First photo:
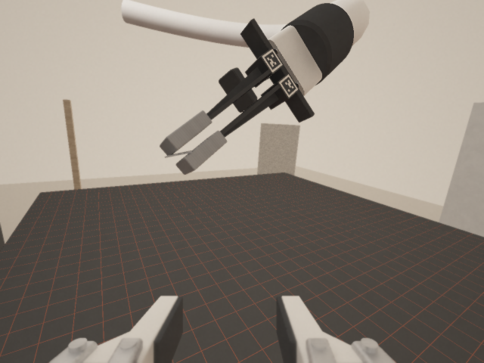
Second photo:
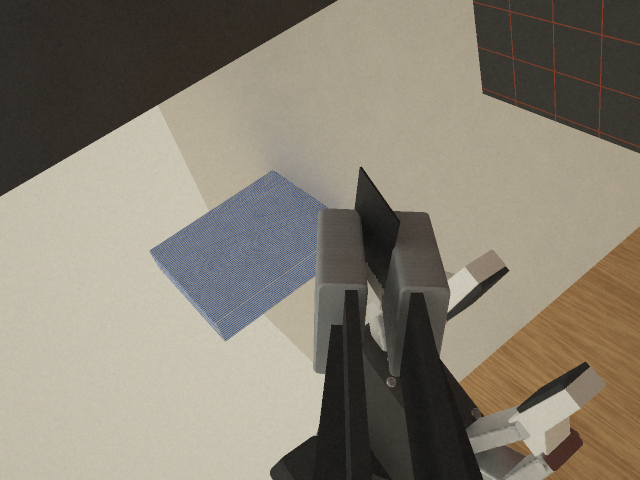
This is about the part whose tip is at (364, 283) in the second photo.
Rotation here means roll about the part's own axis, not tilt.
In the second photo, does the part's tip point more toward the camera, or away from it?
away
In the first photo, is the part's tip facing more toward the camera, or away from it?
toward
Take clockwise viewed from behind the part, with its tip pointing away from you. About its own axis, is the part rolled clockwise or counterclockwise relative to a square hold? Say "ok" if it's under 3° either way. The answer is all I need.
counterclockwise
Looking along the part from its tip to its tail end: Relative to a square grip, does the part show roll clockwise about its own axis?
yes
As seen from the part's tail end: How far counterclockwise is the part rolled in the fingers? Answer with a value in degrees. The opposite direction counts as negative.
27.3
